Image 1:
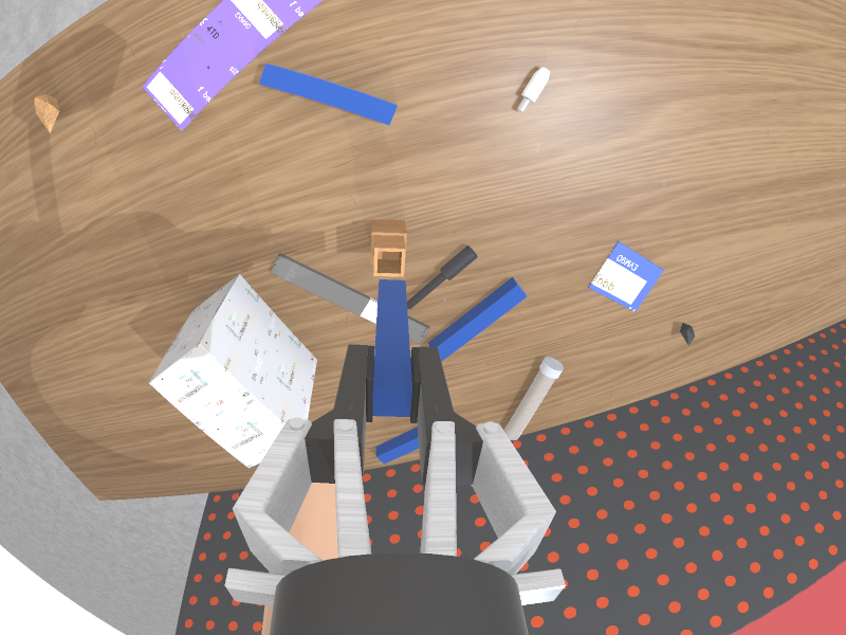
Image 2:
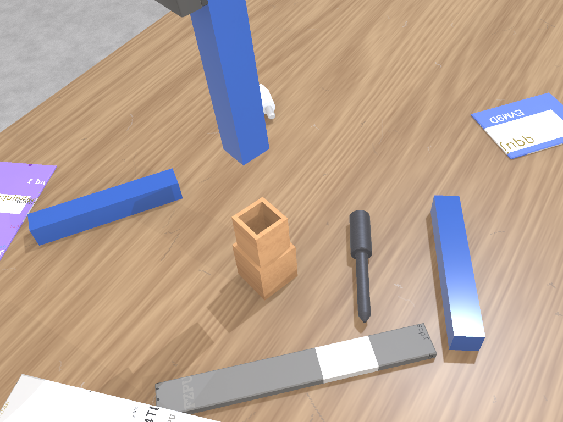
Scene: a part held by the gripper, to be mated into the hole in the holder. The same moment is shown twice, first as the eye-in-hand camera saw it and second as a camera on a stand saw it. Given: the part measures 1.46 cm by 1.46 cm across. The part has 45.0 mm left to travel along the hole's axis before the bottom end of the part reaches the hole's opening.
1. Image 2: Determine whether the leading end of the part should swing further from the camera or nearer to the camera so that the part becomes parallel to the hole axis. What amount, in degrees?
nearer, 0.1 degrees

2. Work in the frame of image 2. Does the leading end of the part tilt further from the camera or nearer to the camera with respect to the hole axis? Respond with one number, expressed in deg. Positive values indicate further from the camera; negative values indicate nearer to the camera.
0.1

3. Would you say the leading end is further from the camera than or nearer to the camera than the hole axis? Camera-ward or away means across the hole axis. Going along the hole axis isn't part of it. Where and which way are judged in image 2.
further

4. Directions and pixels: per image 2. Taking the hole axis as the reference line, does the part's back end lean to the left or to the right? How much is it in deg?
left, 2.2 degrees

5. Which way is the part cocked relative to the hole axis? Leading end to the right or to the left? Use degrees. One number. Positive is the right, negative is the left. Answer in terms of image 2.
2.2

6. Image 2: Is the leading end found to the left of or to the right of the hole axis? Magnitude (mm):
left, 1.3 mm

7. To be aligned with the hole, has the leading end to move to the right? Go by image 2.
yes
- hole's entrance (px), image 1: [389, 262]
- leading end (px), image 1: [391, 291]
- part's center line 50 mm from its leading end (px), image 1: [391, 341]
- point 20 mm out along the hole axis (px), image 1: [390, 276]
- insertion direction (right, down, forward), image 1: [-0.09, -0.52, 0.85]
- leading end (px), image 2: [246, 149]
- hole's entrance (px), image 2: [259, 217]
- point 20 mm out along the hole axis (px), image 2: [255, 190]
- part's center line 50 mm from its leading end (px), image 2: [226, 50]
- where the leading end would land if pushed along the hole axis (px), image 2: [256, 215]
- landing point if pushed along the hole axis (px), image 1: [389, 259]

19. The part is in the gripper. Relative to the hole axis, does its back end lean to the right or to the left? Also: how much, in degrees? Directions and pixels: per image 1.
left, 1.8 degrees

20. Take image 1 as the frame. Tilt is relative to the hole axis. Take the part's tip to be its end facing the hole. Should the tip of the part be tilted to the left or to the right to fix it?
The tip should be tilted to the left.

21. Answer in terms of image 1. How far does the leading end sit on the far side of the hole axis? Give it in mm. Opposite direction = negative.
-2.5
